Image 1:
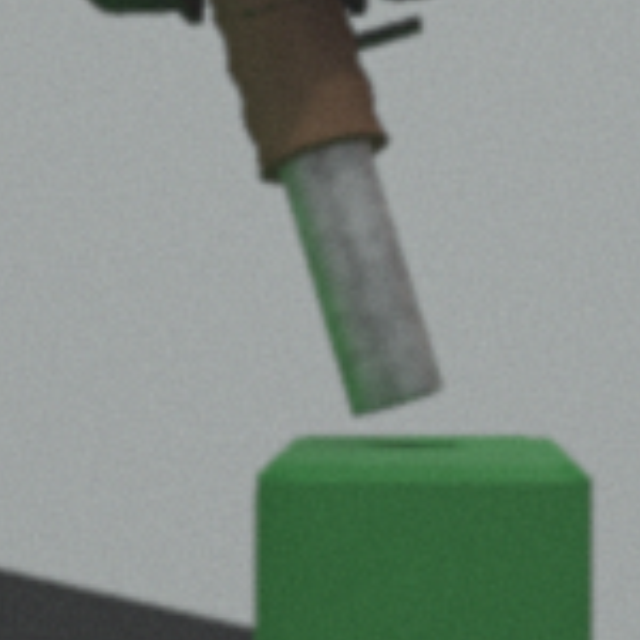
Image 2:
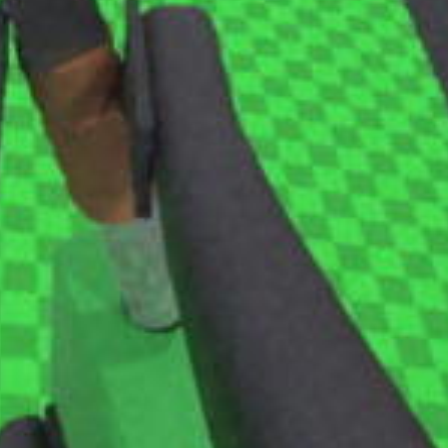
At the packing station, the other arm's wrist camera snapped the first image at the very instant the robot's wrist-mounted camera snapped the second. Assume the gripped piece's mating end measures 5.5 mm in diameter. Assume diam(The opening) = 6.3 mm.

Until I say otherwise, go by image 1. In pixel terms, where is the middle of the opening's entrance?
[411, 444]

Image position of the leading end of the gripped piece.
[398, 403]

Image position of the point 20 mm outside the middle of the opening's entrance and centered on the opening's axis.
[411, 97]

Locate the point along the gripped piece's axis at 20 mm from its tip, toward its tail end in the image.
[298, 73]

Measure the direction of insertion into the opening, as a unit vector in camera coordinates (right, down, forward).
[0.00, 0.99, -0.12]

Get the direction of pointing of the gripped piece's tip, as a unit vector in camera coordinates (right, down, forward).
[0.29, 0.93, -0.22]

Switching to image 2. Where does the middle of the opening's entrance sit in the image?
[157, 299]

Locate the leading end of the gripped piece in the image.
[159, 301]

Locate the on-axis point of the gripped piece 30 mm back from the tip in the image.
[56, 24]

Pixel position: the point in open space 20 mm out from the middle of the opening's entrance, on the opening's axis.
[166, 117]

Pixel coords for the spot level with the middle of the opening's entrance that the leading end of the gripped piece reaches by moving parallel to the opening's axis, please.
[158, 322]

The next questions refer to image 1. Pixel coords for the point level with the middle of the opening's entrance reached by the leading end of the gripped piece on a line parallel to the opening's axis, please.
[398, 446]

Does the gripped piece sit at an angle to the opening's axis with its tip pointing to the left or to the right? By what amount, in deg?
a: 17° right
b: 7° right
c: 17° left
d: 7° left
a

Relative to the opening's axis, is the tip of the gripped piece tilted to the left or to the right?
Right

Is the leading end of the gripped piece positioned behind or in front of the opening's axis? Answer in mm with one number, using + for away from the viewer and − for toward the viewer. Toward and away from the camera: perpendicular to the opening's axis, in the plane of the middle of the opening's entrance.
-2.2

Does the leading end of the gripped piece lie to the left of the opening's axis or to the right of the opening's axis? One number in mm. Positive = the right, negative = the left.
-0.7

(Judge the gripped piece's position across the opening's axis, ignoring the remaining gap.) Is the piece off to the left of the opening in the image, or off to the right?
It's off to the left.

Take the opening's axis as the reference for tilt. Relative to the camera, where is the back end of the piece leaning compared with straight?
Away from the camera

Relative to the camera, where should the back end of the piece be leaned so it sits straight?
Toward the camera

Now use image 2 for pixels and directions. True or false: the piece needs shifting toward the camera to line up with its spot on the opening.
False

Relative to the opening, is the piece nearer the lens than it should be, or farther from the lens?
Nearer
